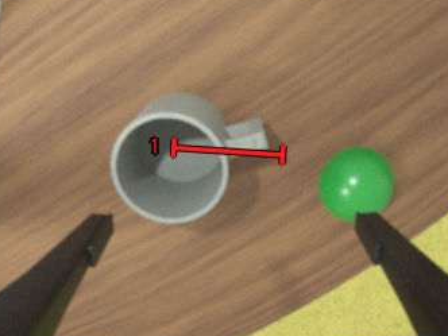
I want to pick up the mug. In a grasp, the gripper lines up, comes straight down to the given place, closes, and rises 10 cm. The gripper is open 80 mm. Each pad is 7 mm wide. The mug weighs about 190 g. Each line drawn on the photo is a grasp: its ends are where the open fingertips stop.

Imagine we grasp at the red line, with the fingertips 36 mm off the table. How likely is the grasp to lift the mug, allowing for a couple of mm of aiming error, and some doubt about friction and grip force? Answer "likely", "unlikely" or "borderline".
likely
